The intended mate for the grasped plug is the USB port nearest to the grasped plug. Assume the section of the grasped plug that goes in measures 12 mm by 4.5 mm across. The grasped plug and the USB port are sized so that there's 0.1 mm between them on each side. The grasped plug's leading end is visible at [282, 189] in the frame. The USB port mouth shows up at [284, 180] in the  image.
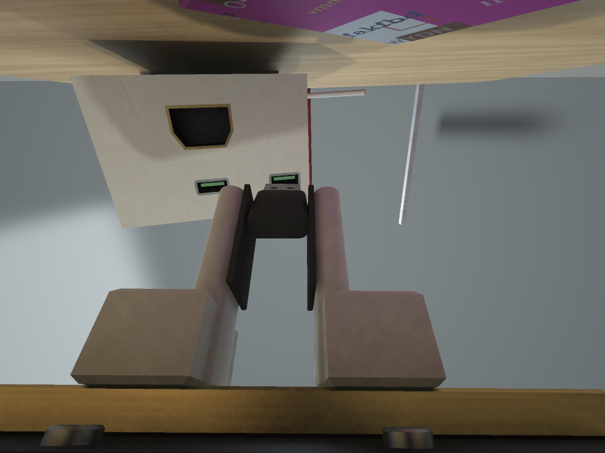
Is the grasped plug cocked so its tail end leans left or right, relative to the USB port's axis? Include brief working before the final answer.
Tip at [282, 189]
30 mm back along its center line: [278, 223]
If it were straight, that would be at [301, 222]
The difference has a component of 23.2 px left
At about 4.03 px/mm, that's 23.2 / 4.03 = 5.8 mm
Its tail end leans asin(5.8 / 30) = 11° that way, so its tip points right
Answer: Left

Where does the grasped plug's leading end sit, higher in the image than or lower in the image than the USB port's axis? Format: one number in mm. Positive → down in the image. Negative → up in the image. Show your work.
Tip at [282, 189], USB port at [284, 180]
Gap along the axis ≈ 27.0 mm
Pushed straight in, it lands at [273, 173]
Its miss has a component of 7.3 px up in the image
Scale that way ≈ 2.22 px/mm
Offset = 7.3 / 2.22 = 3.3 mm
Answer: -3.3

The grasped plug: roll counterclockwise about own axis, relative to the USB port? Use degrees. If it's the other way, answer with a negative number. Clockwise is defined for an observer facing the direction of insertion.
-3
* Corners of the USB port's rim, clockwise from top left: [271, 176], [297, 174], [298, 184], [271, 186]
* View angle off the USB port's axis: 16 degrees
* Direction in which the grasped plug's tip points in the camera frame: [-0.03, -0.40, 0.91]
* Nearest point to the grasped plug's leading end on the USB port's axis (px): [297, 198]
